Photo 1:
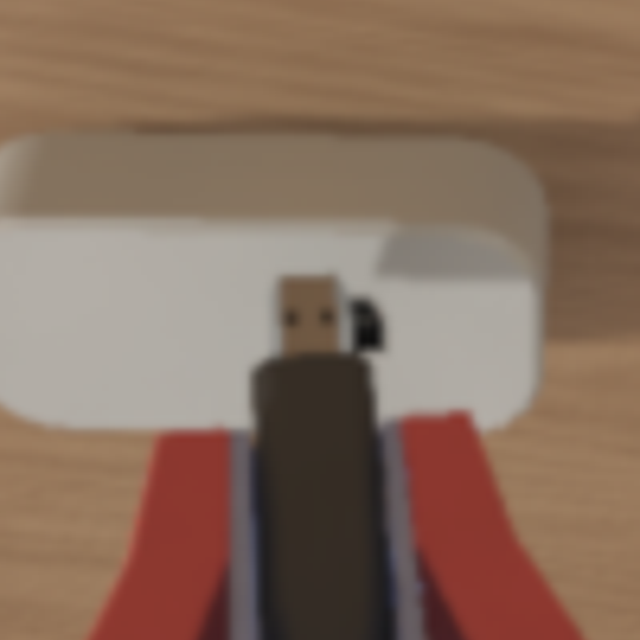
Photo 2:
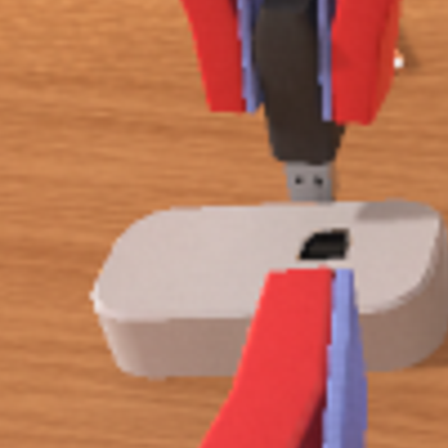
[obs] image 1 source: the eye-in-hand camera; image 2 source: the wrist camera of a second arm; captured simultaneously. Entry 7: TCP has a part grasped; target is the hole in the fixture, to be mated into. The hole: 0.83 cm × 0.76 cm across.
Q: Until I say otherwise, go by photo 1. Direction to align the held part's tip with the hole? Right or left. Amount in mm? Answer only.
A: right, 3.9 mm
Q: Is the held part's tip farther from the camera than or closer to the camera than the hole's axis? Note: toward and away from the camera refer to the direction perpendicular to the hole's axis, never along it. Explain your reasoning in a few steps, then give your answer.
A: Photo 1: tip at [308, 298], hole at [343, 324]
Photo 2: tip at [317, 189], hole at [325, 245]
Let g be the gap along the axis, d the offset away from photo 1's camera, and s the offset to the right in photo 1
s ≈ -3.9 mm
In photo 1 it looks -2.2 mm out along the axis: 0.7 g + 0.72 d + 0.01 s = -2.2
In photo 2 it looks 10.2 mm out along the axis: 0.8 g - 0.51 d - 0.32 s = 10.2
Solving: g = 5.7 mm, d = -8.6 mm
So: closer
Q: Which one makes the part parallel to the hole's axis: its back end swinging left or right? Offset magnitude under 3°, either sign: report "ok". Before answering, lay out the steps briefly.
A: Tip at [308, 298]
30 mm back along its center line: [323, 552]
If it were straight, that would be at [272, 531]
The difference has a component of 52.7 px right
At about 11.42 px/mm, that's 52.7 / 11.42 = 4.6 mm
Its back end leans asin(4.6 / 30) = 9° that way, so its tip points left
So: left
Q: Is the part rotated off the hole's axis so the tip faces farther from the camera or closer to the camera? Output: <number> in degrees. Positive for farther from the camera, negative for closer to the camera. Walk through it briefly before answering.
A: Tip at [308, 298]
30 mm back along its center line: [323, 552]
If it were straight, that would be at [272, 531]
The difference has a component of 18.3 px farther from the camera
At about 7.33 px/mm, that's 18.3 / 7.33 = 2.5 mm
Its back end leans asin(2.5 / 30) = 5° that way, so its tip points closer to the camera
So: -5
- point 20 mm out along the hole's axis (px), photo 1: [325, 467]
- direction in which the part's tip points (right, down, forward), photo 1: [-0.11, -0.74, 0.67]
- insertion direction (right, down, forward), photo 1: [0.02, -0.66, 0.75]
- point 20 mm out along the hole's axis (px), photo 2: [300, 156]
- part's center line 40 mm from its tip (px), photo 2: [291, 18]
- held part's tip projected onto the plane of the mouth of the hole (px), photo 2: [323, 213]
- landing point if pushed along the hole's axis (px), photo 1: [313, 259]
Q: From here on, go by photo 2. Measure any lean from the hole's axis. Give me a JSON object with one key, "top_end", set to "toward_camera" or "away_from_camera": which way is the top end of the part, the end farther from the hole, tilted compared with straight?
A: {"top_end": "toward_camera"}
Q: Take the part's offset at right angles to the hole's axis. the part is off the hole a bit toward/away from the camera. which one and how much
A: away, 9.3 mm
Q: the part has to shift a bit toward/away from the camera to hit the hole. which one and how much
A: toward, 9.3 mm
